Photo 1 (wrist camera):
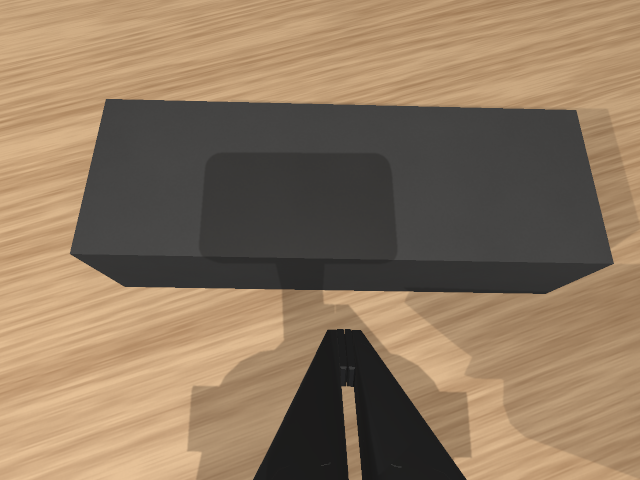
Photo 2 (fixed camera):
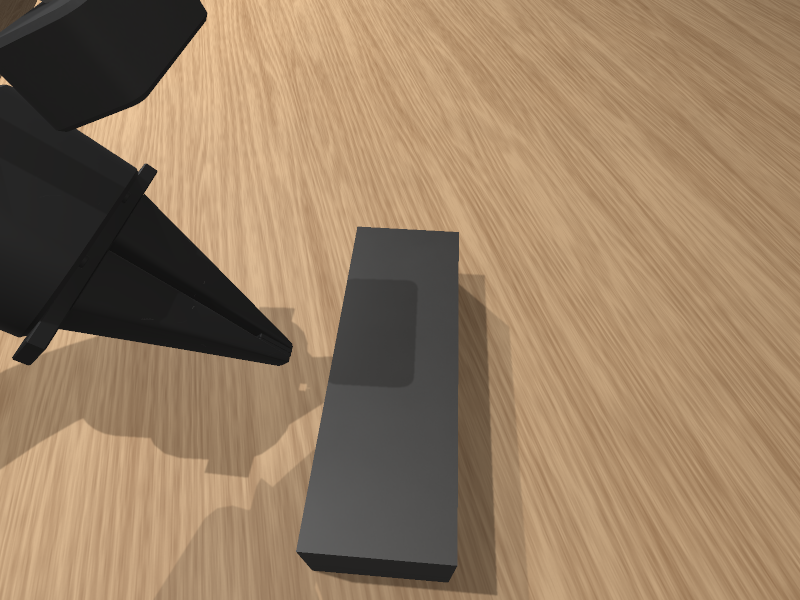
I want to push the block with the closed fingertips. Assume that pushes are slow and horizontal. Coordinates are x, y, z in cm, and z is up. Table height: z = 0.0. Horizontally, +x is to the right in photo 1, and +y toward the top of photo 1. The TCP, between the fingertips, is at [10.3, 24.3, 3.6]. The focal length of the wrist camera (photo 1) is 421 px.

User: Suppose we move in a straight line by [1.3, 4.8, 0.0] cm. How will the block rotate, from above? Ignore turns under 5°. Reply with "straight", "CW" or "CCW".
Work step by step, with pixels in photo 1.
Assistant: The push goes from [343, 337] to [375, 201].
In photo 1, it goes mostly up.
The center of mass is at [339, 202]. Projected to the push's height, it's at [342, 185].
The push's line passes right of the center of mass.
Pushing up, right of the center of mass, turns it counterclockwise.
Answer: CCW
